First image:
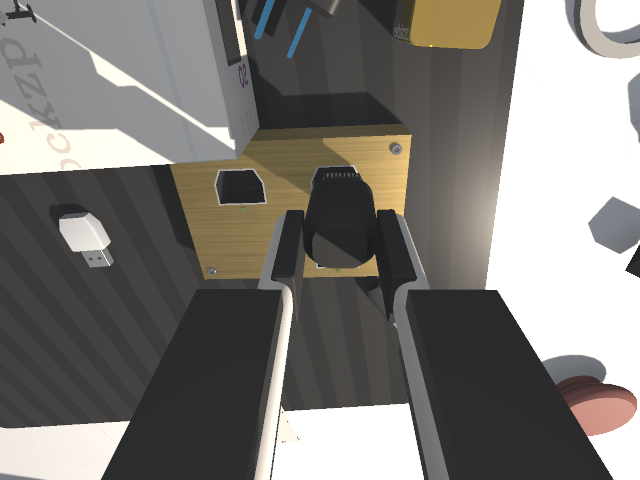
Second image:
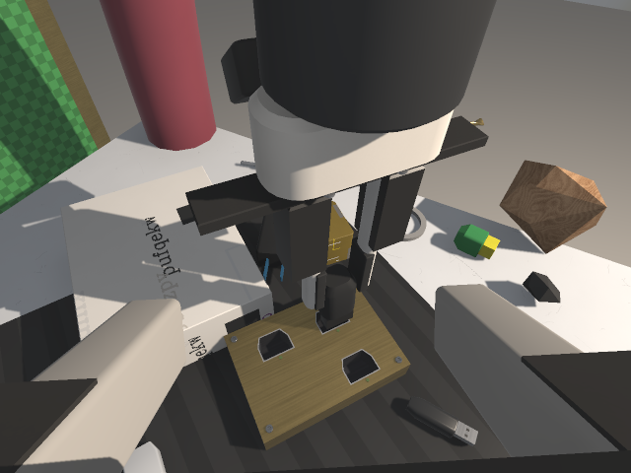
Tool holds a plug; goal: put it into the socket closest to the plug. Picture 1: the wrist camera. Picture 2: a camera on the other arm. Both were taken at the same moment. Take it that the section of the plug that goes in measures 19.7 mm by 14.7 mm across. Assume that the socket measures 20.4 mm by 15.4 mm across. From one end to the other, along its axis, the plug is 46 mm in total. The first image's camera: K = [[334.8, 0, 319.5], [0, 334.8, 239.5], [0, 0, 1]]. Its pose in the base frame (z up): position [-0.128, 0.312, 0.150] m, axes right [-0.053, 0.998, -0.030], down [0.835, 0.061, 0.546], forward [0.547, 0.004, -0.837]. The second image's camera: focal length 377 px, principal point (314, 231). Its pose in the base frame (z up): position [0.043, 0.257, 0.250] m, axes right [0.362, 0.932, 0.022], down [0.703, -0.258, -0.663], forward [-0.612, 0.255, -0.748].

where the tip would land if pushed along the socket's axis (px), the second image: (334, 317)
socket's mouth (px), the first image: (336, 184)
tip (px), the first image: (342, 189)
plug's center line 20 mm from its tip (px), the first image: (341, 210)
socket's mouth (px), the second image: (330, 317)

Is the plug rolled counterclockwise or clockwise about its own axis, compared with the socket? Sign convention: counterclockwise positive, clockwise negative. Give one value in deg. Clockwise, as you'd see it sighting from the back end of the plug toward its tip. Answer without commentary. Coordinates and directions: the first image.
-1

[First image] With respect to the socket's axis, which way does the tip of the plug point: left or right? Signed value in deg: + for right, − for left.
2

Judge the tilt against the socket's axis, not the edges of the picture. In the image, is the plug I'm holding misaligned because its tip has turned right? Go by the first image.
Yes
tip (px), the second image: (334, 314)
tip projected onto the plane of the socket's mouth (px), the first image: (342, 186)

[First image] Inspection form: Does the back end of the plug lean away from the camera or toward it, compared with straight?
The back end leans 2° toward the camera.
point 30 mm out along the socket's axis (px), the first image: (336, 218)

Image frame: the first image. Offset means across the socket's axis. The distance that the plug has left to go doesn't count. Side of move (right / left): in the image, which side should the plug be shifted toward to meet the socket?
Left
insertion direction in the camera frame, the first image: [0.03, -0.55, 0.84]

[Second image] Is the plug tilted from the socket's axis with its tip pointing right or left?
right

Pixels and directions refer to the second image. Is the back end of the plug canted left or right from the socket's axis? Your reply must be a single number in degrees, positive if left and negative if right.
3
